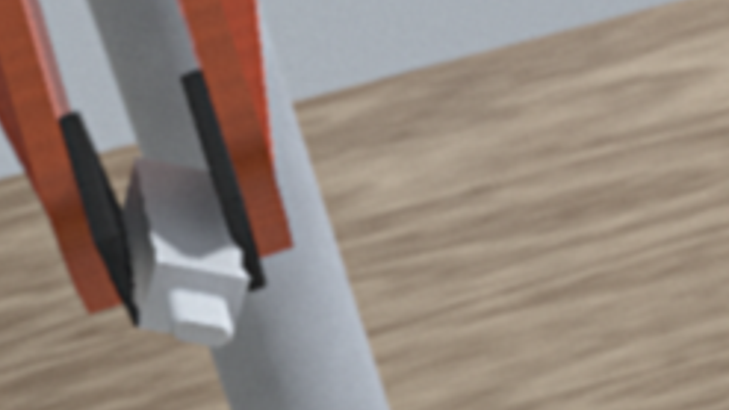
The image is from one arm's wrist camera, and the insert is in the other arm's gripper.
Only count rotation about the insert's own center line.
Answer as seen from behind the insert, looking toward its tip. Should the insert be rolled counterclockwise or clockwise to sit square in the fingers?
Clockwise
